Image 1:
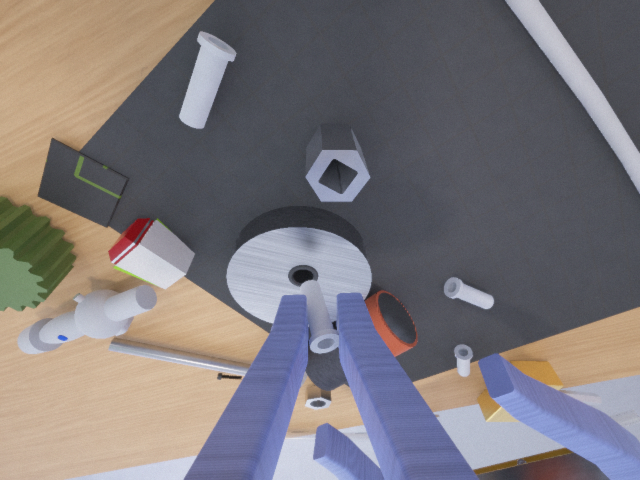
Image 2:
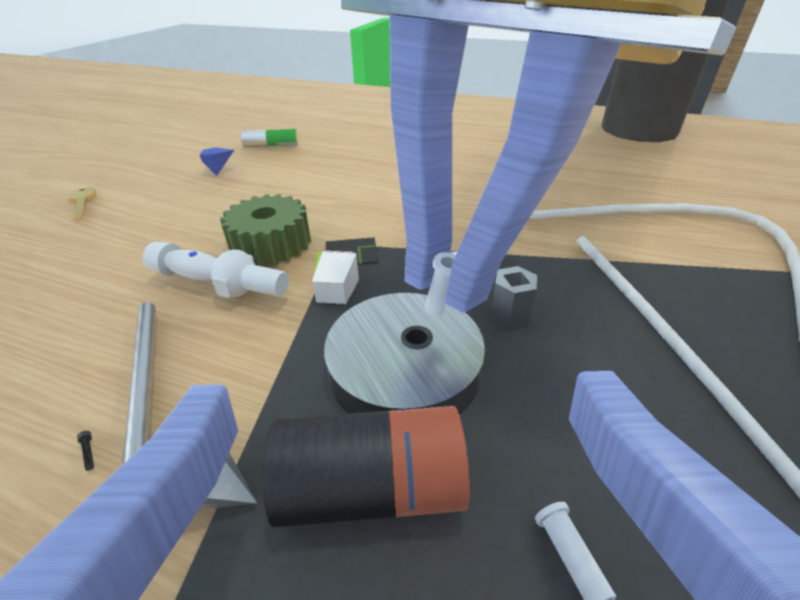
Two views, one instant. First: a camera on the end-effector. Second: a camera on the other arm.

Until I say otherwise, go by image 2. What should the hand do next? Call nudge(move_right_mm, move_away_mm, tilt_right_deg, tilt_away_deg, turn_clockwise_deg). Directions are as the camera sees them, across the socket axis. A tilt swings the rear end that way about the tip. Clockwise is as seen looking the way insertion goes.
nudge(-7.3, -3.4, -9, 8, 0)
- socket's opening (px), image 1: (303, 277)
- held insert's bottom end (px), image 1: (309, 287)
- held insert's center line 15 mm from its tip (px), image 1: (318, 316)
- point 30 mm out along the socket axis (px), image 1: (301, 334)
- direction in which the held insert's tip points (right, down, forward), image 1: [-0.23, -0.61, 0.76]
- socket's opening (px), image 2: (416, 335)
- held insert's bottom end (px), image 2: (434, 308)
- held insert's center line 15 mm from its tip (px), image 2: (441, 284)
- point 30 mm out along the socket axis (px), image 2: (417, 280)
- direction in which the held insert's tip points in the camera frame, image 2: [-0.14, 0.66, 0.73]
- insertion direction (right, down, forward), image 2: [0.02, 0.77, 0.64]
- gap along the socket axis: 12.6 mm
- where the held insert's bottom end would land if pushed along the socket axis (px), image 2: (433, 330)
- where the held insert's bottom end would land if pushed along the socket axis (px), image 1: (309, 266)
